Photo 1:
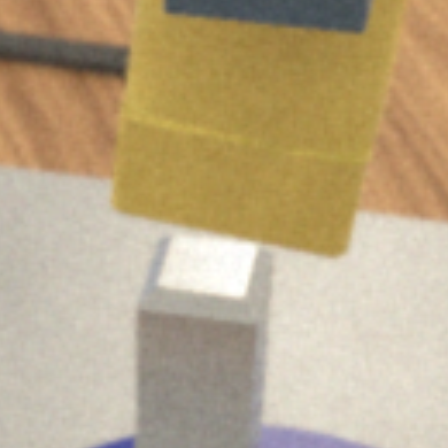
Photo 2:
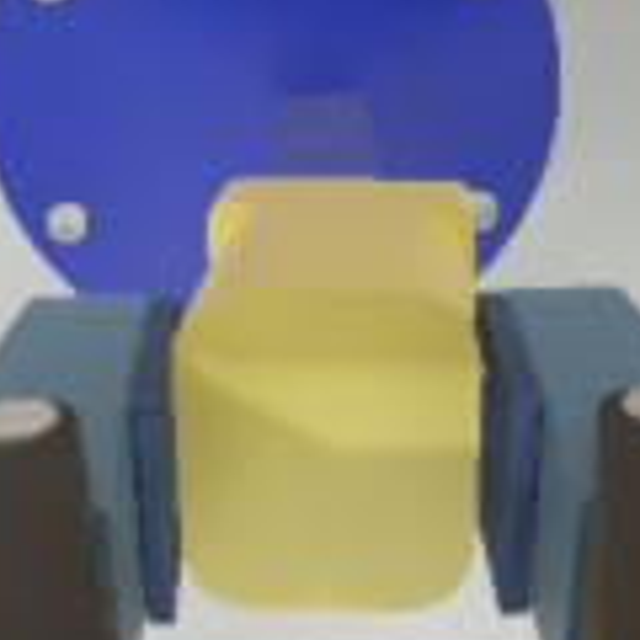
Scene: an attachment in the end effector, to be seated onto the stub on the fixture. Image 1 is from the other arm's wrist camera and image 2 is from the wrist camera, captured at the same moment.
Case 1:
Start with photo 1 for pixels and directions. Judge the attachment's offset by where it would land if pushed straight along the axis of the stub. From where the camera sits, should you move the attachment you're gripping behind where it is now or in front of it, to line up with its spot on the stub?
Behind
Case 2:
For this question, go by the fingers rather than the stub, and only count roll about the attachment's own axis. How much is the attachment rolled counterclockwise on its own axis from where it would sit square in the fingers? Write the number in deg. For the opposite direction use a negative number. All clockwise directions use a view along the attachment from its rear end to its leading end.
0
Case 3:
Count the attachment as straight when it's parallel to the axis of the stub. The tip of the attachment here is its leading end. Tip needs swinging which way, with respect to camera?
Away from the camera.
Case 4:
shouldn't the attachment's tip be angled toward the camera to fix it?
no
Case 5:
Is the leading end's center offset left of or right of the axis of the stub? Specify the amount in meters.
Right, 0.0034 m
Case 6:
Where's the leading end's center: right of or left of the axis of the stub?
Right
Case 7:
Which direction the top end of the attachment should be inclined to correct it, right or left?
It should be inclined to the left.
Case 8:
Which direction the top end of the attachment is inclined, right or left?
It is inclined to the right.
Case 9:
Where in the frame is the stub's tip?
[207, 265]
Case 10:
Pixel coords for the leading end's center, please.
[246, 176]
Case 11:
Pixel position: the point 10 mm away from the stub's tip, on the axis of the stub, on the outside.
[210, 183]
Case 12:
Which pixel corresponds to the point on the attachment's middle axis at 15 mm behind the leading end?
[268, 34]
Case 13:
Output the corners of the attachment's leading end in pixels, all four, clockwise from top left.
[156, 97], [373, 142], [345, 263], [106, 212]
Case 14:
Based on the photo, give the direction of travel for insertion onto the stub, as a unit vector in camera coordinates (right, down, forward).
[-0.03, 0.72, 0.69]
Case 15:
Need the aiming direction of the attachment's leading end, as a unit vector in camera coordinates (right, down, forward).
[-0.12, 0.75, 0.66]
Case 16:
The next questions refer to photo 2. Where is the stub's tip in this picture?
[328, 288]
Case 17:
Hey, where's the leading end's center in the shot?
[345, 298]
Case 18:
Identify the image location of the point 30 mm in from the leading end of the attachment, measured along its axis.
[331, 414]
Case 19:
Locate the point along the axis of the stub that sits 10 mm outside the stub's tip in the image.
[330, 325]
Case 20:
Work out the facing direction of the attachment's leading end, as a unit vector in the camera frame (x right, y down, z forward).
[0.02, -0.33, 0.94]
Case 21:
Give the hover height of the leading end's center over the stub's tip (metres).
0.0124 m
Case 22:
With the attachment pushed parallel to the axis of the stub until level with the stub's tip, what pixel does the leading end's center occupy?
[342, 254]
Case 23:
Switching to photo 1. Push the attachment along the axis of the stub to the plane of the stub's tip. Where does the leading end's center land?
[240, 279]
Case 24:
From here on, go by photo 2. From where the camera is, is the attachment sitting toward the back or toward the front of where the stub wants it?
front
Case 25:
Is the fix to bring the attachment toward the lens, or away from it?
Away from the lens, 3.5 mm.
